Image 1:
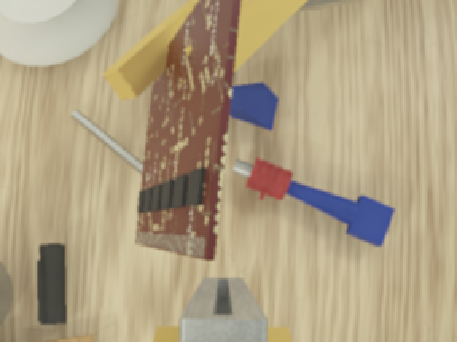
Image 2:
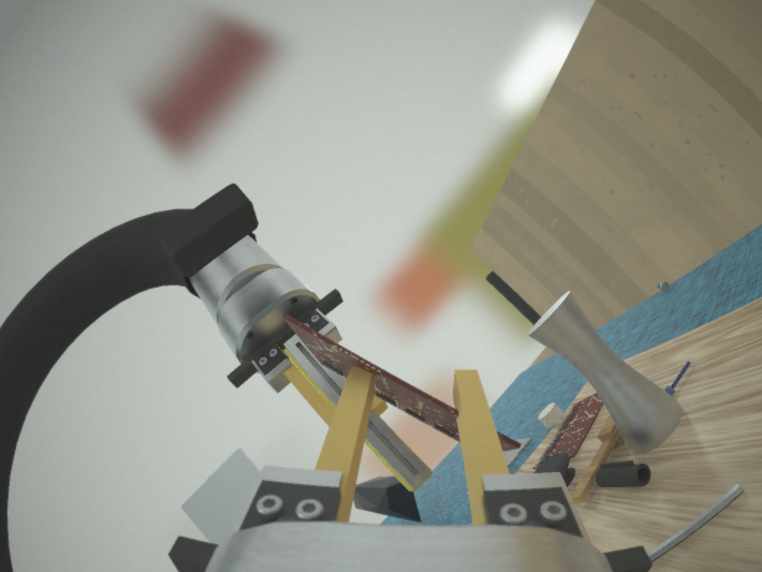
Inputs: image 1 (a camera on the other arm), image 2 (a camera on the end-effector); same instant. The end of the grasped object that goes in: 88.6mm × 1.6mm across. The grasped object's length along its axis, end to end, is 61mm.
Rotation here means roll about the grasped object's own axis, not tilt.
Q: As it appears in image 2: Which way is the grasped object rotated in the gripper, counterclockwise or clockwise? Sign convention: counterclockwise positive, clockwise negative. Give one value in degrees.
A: -28

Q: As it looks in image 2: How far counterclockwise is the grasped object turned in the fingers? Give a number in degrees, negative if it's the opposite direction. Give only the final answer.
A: -28
